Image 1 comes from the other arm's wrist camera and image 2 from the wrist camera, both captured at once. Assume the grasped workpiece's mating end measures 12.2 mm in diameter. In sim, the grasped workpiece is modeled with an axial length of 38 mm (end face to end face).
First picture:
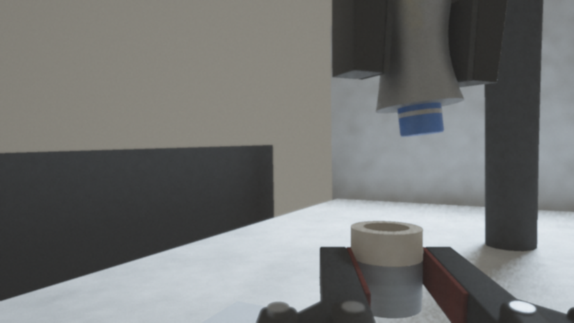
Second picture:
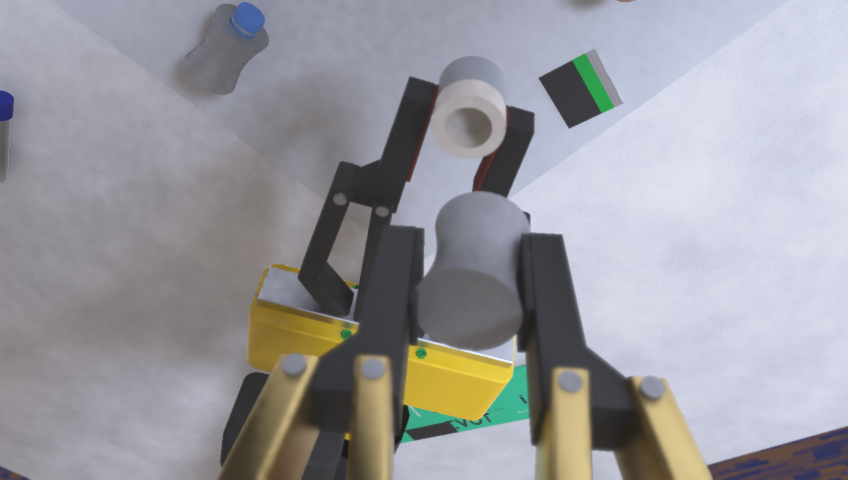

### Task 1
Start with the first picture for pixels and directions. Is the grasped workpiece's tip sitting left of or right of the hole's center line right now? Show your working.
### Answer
Leading end at (422, 134), hole at (386, 226)
Gap along the axis ≈ 28.0 mm
Pushed straight in, it lands at (420, 231)
Its miss has a component of 34.4 px right
Scale that way ≈ 3.49 px/mm
Offset = 34.4 / 3.49 = 9.9 mm
Final answer: right
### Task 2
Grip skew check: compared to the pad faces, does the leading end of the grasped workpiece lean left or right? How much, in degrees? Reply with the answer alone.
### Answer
right, 7°
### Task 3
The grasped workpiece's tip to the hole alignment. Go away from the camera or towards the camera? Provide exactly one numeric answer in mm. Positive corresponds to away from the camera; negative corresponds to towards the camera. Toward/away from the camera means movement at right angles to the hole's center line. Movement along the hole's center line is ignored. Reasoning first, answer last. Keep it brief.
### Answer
The first picture: leading end at (422, 134), hole at (386, 226)
The second picture: leading end at (485, 213), hole at (468, 128)
Let g be the gap along the axis, d the offset away from the first picture's camera, and s the offset to the right in the first picture
s ≈ 9.9 mm
In the first picture it looks 26.7 mm out along the axis: 0.98 g + 0.19 d - 0.01 s = 26.7
In the second picture it looks 21.8 mm out along the axis: 0.54 g - 0.75 d + 0.39 s = 21.8
Solving: g = 28.1 mm, d = -3.7 mm
Final answer: 3.7
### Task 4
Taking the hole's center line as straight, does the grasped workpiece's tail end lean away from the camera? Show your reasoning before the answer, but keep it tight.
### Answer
Leading end at (422, 134)
30 mm back along its center line: (410, 30)
If it were straight, that would be at (423, 28)
The difference has a component of 0.8 px away from the camera
At about 0.87 px/mm, that's 0.8 / 0.87 = 0.9 mm
Its tail end leans asin(0.9 / 30) = 2° that way, so its leading end points towards the camera
Final answer: yes
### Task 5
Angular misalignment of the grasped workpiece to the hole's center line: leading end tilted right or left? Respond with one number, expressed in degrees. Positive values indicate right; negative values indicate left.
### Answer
7
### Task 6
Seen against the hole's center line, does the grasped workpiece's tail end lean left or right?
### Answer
left
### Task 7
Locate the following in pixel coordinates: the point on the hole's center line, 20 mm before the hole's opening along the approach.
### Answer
(386, 161)
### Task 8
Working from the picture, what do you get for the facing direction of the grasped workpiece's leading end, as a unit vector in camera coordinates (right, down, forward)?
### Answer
[0.11, 0.99, -0.01]
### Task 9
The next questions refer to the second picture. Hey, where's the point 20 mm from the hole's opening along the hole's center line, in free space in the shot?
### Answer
(464, 169)
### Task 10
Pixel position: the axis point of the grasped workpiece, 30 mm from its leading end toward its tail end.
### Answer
(470, 288)
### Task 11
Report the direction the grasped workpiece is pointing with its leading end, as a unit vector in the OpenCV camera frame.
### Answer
[0.20, -0.60, 0.77]
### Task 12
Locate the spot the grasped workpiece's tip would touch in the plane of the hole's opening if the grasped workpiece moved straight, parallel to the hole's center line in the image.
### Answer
(489, 153)
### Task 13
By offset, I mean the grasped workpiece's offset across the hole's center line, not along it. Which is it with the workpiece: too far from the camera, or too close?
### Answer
Too far from the camera, 8.3 mm.
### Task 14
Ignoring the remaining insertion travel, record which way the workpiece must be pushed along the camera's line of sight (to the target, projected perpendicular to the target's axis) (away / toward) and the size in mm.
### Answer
Toward, 8.3 mm
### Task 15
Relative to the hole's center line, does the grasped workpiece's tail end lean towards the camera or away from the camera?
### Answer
towards
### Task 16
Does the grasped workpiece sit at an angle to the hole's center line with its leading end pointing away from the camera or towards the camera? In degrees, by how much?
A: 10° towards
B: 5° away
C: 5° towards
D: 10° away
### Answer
B
